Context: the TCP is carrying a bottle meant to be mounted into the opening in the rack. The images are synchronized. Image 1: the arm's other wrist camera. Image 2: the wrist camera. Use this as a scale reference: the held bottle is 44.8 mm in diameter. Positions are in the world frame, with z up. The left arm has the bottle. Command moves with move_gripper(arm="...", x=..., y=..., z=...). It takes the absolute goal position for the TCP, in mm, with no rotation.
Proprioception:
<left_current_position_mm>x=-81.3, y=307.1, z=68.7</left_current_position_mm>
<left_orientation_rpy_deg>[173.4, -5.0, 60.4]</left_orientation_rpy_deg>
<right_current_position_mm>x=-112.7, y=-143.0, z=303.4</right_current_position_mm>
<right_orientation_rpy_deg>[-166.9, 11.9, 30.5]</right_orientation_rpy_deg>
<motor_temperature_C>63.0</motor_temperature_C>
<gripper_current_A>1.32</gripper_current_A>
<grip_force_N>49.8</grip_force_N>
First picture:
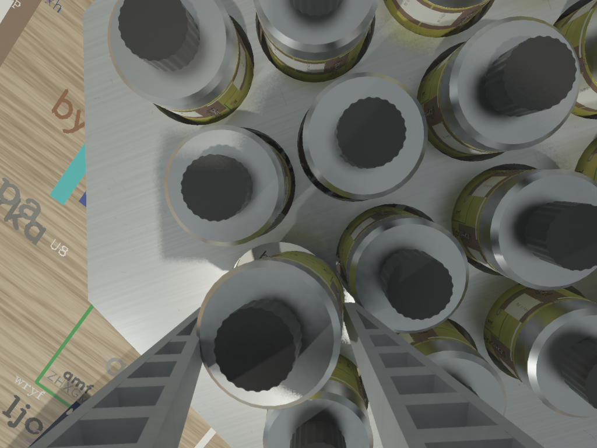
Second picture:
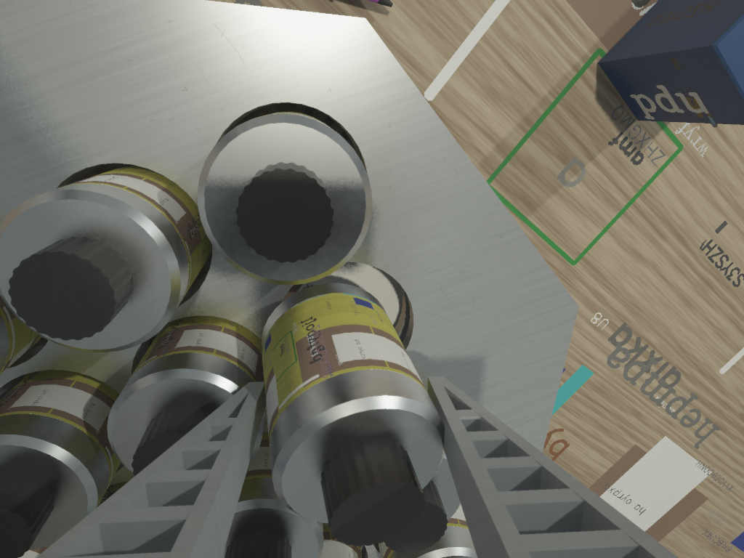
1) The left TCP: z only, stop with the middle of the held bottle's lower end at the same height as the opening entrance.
move_gripper(arm="left", x=-81.3, y=307.1, z=62.6)
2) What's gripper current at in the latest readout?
1.32 A
